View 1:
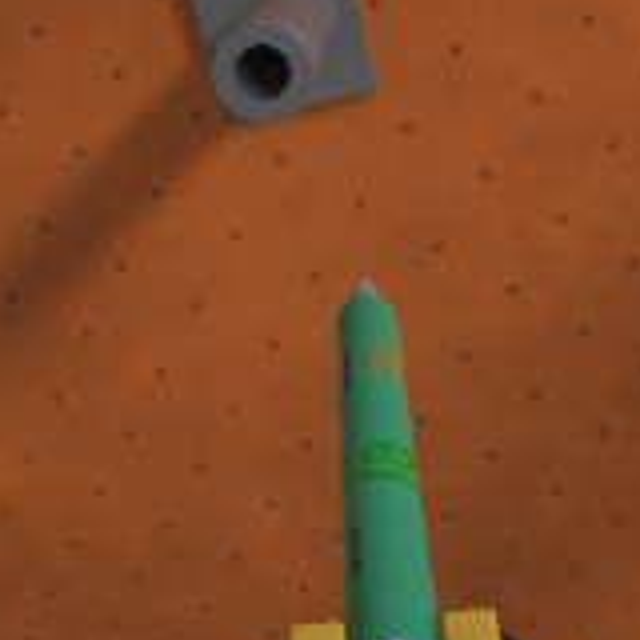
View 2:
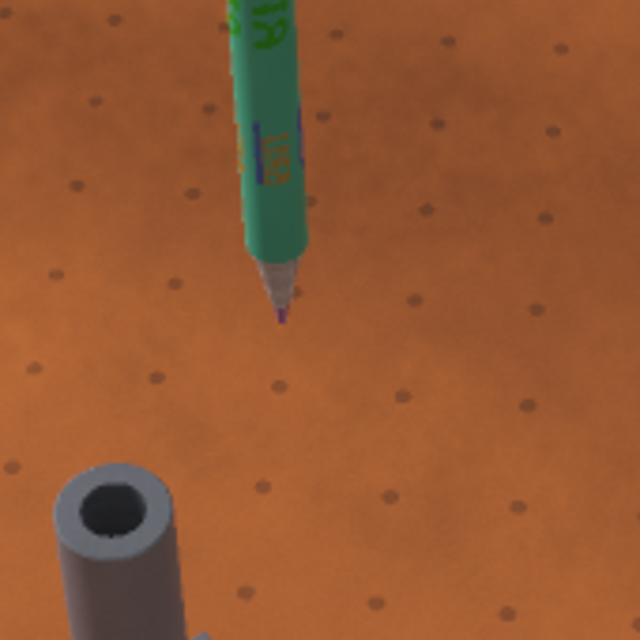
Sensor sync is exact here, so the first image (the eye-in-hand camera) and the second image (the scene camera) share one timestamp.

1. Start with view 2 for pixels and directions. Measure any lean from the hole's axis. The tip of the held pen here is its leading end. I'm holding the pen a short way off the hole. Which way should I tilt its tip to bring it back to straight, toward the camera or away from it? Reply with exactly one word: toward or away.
away
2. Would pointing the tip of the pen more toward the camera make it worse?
Yes
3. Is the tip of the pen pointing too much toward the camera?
Yes
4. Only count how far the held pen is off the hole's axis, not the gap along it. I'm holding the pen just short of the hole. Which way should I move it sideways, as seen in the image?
Left.
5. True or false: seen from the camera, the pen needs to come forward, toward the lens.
True
